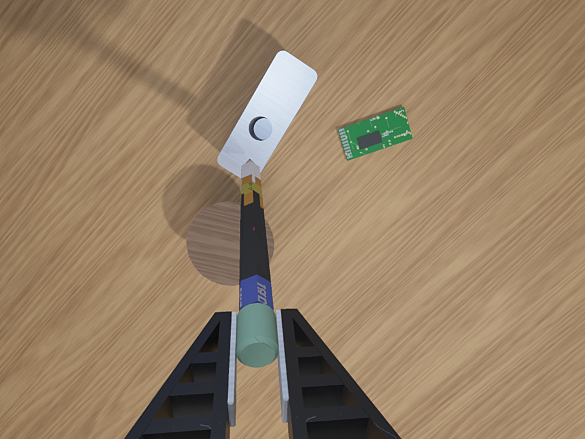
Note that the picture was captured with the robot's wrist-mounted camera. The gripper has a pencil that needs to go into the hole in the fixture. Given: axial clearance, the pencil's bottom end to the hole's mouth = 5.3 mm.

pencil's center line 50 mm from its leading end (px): (251, 198)
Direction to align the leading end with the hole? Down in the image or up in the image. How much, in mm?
up, 16.6 mm
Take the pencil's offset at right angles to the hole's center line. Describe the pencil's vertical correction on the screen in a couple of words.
Move it up
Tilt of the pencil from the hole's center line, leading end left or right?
left
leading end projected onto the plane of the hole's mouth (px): (250, 159)
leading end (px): (249, 159)
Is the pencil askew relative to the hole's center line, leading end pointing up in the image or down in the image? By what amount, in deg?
up, 16°
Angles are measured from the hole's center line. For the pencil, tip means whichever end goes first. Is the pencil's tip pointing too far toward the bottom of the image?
No
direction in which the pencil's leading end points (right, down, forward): [-0.11, -0.47, 0.87]
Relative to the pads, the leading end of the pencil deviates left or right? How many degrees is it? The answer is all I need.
left, 1°
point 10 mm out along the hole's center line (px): (259, 128)
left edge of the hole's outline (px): (248, 128)
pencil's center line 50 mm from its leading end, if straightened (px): (238, 167)
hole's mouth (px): (260, 128)
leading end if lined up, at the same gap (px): (259, 128)
